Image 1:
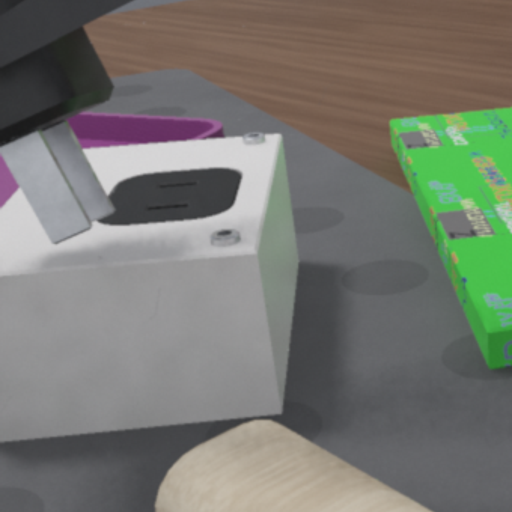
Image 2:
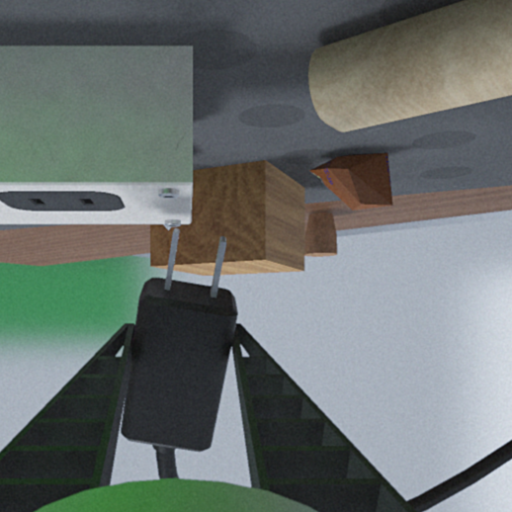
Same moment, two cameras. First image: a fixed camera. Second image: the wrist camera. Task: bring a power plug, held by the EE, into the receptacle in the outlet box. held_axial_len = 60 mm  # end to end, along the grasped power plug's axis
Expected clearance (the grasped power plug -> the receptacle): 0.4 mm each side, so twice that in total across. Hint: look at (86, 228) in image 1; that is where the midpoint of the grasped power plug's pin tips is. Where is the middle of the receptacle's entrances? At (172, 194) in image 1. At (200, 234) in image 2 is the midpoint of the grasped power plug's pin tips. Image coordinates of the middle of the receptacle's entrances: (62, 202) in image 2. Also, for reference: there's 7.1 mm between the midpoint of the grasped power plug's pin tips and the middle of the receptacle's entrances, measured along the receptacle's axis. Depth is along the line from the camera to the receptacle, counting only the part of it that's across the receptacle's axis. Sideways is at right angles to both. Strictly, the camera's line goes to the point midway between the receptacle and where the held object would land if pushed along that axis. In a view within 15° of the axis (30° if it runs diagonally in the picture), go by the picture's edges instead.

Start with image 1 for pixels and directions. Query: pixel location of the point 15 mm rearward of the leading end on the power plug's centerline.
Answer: (36, 138)
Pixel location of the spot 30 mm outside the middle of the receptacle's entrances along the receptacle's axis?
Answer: (142, 32)
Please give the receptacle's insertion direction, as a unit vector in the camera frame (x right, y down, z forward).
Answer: [0.05, 0.90, 0.44]
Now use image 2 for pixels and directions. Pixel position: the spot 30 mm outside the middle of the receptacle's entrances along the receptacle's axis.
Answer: (62, 320)
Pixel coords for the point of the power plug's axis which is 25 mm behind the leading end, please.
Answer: (185, 322)
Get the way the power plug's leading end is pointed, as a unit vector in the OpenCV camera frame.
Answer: [0.16, -0.92, -0.35]
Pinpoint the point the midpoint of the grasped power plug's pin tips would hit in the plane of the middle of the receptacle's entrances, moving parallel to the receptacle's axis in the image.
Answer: (200, 207)
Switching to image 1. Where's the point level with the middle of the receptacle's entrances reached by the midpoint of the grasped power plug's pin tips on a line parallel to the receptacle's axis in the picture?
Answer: (95, 270)
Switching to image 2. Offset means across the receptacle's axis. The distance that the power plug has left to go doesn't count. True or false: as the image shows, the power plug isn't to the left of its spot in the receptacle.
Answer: True
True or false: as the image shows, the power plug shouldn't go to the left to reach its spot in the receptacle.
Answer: False
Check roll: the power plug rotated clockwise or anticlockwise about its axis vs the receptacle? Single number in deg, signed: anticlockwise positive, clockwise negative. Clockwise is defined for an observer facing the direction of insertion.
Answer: 0
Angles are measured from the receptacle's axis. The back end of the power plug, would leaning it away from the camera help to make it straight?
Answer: No
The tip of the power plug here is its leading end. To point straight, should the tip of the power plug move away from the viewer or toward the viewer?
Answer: away
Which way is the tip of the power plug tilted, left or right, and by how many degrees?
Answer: Right, 7 degrees
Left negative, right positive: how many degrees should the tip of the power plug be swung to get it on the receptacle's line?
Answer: -7°
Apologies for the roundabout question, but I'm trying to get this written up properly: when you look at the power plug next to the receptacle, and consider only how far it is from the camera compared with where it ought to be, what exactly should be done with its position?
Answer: Move it closer to the camera
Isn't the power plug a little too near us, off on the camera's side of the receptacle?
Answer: No
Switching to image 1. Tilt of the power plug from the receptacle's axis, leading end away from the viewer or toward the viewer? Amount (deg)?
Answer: 14° toward
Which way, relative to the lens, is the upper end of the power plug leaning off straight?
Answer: Away from the lens
